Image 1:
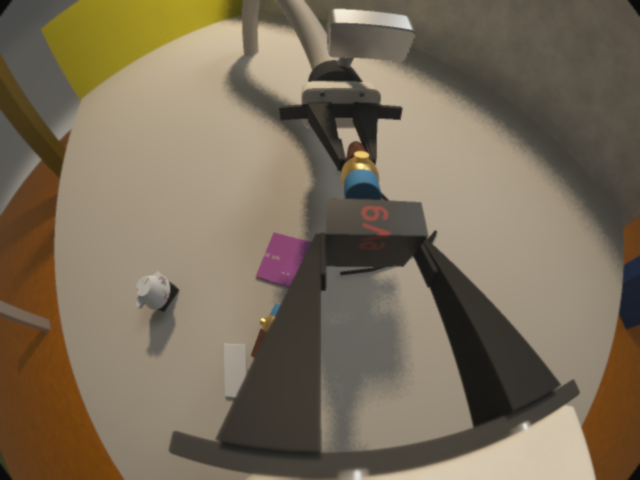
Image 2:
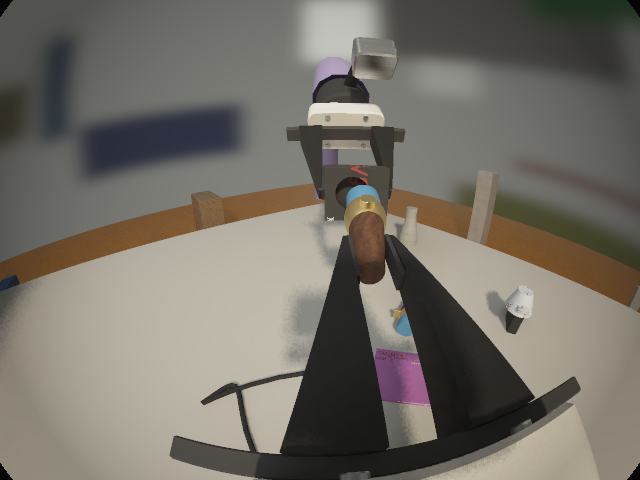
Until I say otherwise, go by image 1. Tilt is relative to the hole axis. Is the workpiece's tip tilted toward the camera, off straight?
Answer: Yes.
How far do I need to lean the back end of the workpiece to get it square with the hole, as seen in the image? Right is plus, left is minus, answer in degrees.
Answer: 2°
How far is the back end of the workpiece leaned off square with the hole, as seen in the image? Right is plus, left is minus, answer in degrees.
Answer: -2°
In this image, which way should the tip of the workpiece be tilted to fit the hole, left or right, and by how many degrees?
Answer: Left, 2 degrees
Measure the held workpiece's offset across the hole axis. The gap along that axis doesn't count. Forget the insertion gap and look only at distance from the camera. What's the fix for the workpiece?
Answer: Move it away from the camera.
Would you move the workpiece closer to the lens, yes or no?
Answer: No
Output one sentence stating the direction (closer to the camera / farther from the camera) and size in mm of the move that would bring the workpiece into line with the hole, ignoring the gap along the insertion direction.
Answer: Move it 1.2 mm farther from the camera.
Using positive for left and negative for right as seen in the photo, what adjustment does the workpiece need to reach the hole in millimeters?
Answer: -4.6 mm
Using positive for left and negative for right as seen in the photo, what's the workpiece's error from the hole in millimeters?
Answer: +4.6 mm
